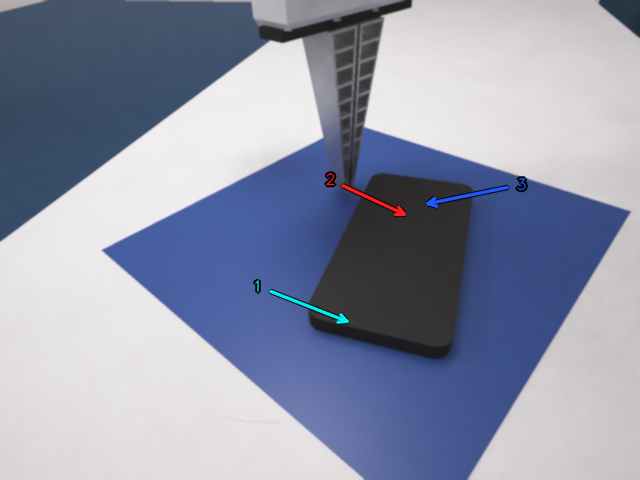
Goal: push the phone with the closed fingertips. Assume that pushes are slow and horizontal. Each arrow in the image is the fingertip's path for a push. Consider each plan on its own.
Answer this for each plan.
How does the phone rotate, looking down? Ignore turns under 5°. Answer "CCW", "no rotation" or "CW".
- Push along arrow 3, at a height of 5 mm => CCW
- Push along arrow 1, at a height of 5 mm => CCW
